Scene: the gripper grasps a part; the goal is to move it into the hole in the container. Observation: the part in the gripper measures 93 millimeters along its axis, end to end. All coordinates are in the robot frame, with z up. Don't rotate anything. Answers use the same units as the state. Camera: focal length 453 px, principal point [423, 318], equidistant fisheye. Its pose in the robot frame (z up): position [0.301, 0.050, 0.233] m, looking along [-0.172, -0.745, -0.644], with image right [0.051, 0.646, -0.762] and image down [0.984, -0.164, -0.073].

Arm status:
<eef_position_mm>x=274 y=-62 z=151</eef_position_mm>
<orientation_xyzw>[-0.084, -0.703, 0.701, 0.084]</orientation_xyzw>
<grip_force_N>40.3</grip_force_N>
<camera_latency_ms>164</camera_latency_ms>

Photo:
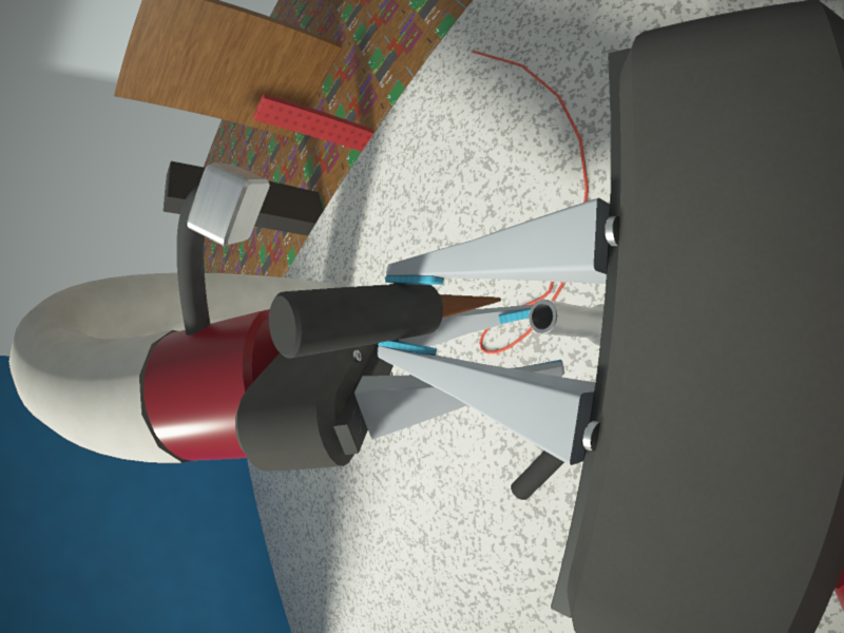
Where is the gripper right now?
x=274 y=-62 z=151
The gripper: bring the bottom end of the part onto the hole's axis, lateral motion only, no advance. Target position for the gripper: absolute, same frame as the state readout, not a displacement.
x=279 y=-60 z=151
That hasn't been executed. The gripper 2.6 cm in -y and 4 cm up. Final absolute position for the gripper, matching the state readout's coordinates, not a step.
x=274 y=-88 z=191
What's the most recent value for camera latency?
164 ms
